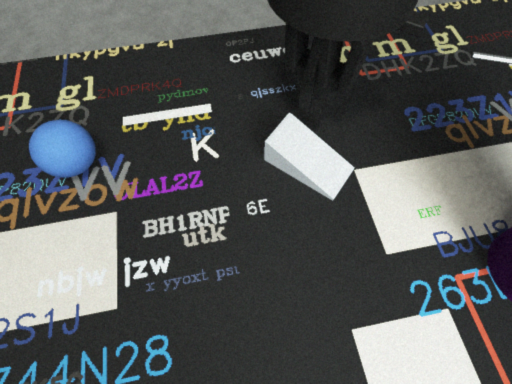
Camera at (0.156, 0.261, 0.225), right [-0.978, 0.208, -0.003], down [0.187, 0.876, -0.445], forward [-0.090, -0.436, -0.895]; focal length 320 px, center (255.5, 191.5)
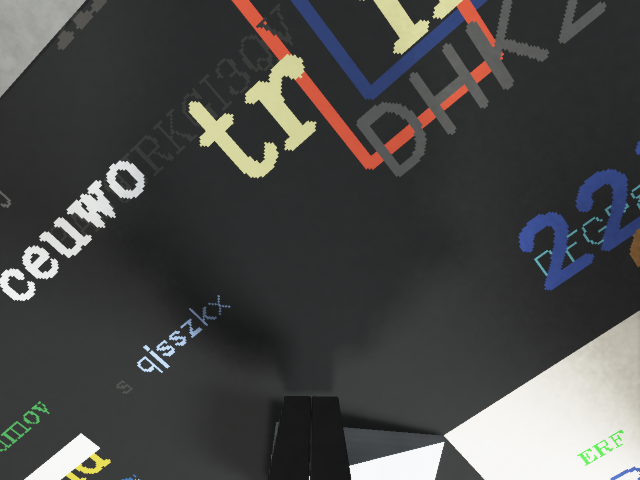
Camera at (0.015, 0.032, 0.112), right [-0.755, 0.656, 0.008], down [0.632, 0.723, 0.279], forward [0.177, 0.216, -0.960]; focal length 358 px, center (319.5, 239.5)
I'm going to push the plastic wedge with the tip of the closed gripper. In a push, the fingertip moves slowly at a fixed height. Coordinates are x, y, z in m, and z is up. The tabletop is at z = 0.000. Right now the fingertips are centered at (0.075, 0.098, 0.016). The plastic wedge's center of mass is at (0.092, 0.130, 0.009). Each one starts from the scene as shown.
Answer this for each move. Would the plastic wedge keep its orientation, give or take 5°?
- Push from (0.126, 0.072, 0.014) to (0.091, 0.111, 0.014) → No.
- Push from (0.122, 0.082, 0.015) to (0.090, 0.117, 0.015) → No.
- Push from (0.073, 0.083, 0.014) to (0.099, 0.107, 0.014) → No.
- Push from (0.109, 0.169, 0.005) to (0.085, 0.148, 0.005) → No.
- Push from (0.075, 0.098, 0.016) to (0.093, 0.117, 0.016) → No.
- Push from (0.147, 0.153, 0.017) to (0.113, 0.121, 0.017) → No.
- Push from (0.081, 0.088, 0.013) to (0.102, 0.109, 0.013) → No.
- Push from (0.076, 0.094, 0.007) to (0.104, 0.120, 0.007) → No.
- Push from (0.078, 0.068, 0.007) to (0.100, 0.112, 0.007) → No.
